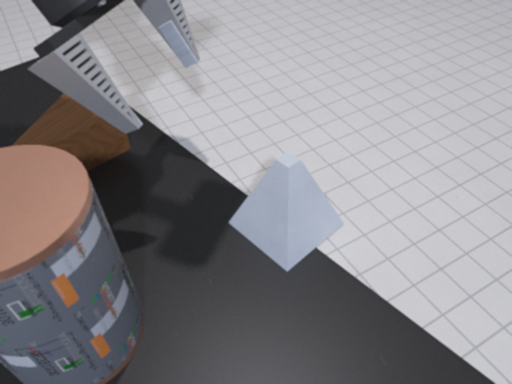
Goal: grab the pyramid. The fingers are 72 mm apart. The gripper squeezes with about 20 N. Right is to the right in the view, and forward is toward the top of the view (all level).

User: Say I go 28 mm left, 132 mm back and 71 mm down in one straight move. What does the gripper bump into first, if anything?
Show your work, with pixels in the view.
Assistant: Path of the gripper's tip: (166, 93) to (100, 350)
Height above the table: 88 mm to 16 mm
After 39 mm, a finger hits the can at (41, 146).
Answer: The can
